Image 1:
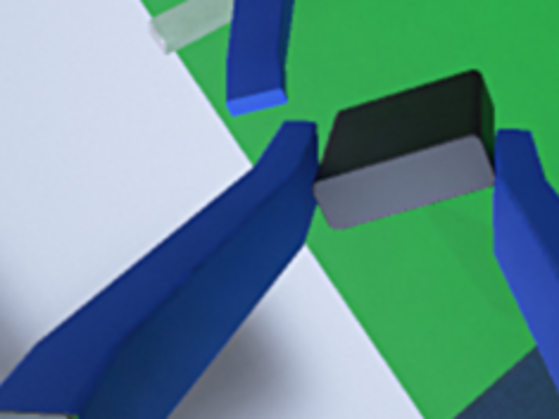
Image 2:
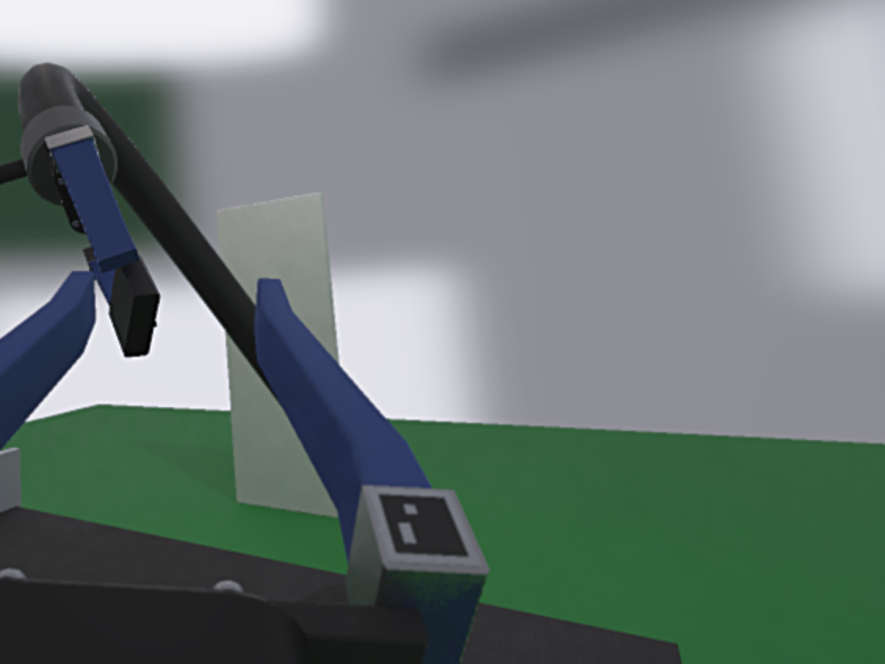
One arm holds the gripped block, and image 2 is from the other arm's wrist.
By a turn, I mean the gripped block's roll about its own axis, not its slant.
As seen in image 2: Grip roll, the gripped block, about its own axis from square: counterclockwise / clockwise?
Clockwise
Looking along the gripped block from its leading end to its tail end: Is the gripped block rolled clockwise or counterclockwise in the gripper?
Clockwise
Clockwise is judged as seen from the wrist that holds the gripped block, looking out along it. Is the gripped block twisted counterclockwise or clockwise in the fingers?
Counterclockwise
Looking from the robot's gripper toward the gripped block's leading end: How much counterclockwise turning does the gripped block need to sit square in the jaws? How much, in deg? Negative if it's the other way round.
-21.2
